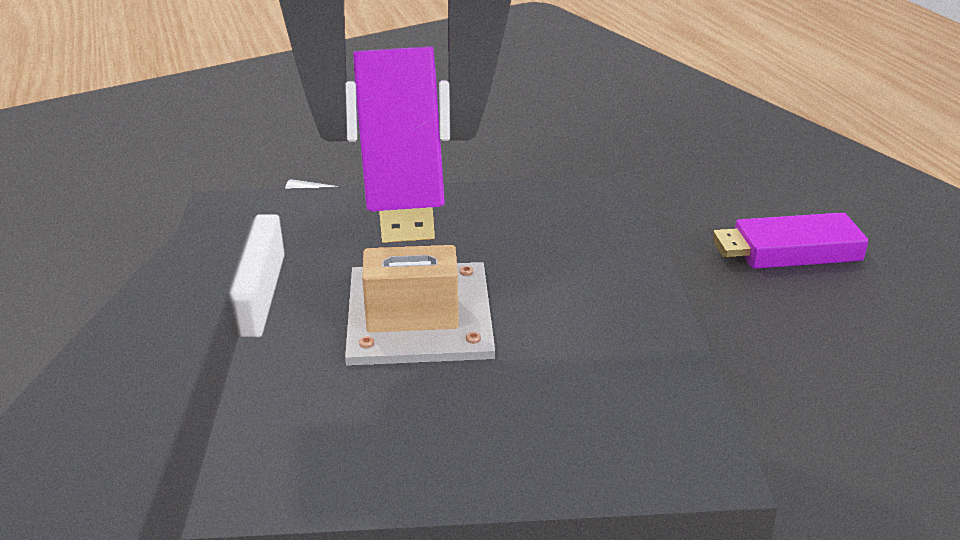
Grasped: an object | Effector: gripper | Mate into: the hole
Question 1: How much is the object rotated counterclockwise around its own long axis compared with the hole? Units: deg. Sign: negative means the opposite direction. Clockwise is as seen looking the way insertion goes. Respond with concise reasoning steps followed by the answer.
Across its lower end, its midline runs from (382, 240) to (434, 237)
Matched to the hole, that would run from (382, 240) to (434, 237)
So it's rolled about 0°
So: 0
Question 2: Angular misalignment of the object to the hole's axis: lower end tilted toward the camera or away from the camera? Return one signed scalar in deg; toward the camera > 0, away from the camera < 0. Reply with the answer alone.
18
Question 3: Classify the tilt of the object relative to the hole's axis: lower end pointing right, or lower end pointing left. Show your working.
Lower end at (408, 239)
30 mm back along its center line: (399, 126)
If it were straight, that would be at (403, 136)
The difference has a component of 3.5 px left
At about 3.92 px/mm, that's 3.5 / 3.92 = 0.9 mm
Its back end leans asin(0.9 / 30) = 2° that way, so its lower end points right
So: Right
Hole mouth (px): (409, 260)
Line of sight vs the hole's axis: 58°
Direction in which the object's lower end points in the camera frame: [0.06, 0.97, 0.25]
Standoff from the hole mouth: 6.9 mm
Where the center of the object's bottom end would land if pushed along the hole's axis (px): (409, 260)
